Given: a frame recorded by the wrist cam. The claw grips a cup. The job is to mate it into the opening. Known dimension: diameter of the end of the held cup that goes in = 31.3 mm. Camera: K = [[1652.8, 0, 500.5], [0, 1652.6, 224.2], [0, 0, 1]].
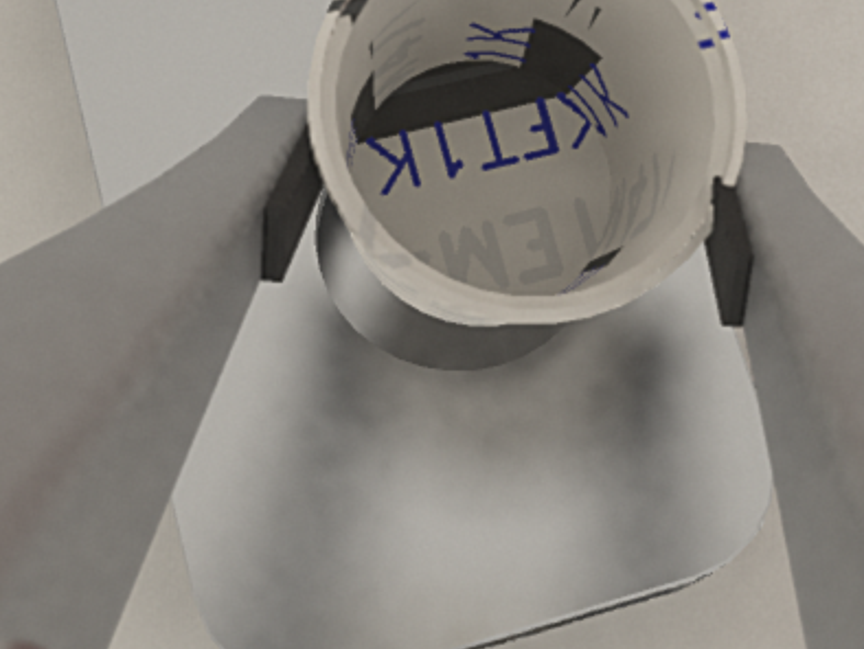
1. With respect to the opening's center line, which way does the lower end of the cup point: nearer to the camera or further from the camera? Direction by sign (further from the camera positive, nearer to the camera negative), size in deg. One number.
5
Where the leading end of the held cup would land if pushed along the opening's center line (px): (479,229)
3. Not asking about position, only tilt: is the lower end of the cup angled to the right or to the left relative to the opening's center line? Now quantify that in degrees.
Left, 7°
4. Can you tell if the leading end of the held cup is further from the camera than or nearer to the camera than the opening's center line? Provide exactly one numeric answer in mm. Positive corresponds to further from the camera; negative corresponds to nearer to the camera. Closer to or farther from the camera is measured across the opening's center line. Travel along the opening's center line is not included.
0.1
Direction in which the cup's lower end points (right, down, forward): [-0.14, 0.21, 0.97]
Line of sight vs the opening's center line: 17°
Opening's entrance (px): (458,230)
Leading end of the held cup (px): (481,187)
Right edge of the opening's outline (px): (602,232)
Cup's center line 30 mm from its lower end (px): (523,115)
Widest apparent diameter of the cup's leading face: 278 px
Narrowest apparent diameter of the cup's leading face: 267 px
